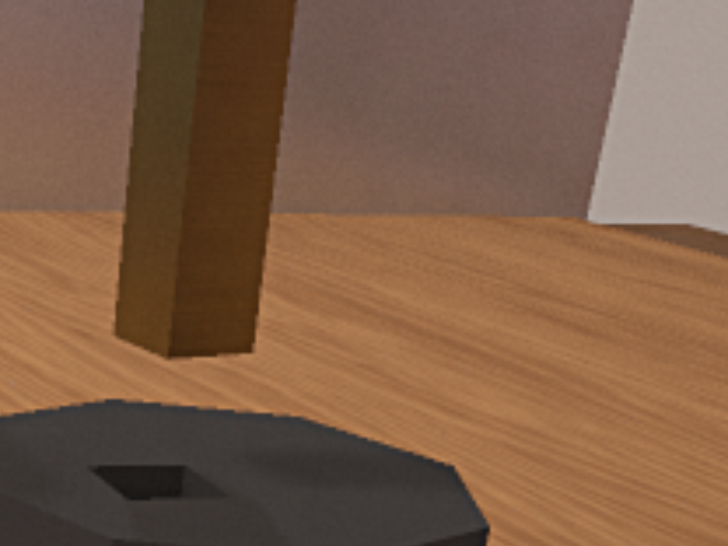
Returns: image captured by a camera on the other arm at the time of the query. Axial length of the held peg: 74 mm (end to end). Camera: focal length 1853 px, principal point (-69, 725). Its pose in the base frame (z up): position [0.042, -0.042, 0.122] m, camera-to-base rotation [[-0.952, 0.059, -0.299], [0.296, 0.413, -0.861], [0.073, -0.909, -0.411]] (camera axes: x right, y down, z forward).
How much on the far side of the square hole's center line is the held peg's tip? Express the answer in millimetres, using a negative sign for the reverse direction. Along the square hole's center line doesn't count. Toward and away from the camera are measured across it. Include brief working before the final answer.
Leading end at (182, 344), square hole at (157, 481)
Gap along the axis ≈ 13.2 mm
Pushed straight in, it lands at (167, 461)
Its miss has a component of 21.5 px to the far side
Scale that way ≈ 2.5 px/mm
Offset = 21.5 / 2.5 = 8.6 mm
So: 8.6

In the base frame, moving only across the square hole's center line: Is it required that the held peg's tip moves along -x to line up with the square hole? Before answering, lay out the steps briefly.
Move right ≈ -0.8 mm, along [-0.90, 0.44, 0.00]
Move to the far side ≈ -8.6 mm, along [-0.44, -0.90, 0.00]
x: -0.8 × -0.9 + -8.6 × -0.44 = 4.5 mm
So: no

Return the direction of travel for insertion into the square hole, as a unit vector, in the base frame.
[0.00, 0.00, -1.00]

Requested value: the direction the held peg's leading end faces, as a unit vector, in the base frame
[-0.03, 0.00, -1.00]

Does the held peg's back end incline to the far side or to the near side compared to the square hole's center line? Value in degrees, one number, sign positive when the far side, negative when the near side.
-1

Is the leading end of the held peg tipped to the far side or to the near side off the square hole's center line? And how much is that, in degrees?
1° to the far side

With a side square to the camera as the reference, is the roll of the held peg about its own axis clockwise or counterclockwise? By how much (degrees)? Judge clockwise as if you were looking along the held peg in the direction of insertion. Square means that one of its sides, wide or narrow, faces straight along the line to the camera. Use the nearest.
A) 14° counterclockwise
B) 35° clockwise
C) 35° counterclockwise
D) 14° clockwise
C

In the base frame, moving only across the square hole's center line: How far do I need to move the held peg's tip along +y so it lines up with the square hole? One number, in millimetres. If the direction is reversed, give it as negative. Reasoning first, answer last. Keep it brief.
Move right ≈ -0.8 mm, along [-0.90, 0.44, 0.00]
Move to the far side ≈ -8.6 mm, along [-0.44, -0.90, 0.00]
y: -0.8 × 0.44 + -8.6 × -0.9 = 7.4 mm
So: 7.4

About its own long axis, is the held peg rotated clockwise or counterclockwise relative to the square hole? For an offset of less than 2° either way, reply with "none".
counterclockwise
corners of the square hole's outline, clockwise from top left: (85, 466), (184, 464), (231, 497), (127, 500)
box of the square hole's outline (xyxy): [85, 464, 231, 500]
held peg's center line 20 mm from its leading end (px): (202, 155)
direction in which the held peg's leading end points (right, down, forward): [-0.05, 0.91, 0.42]
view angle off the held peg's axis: 77°
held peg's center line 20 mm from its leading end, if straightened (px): (207, 155)
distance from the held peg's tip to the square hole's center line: 8.6 mm
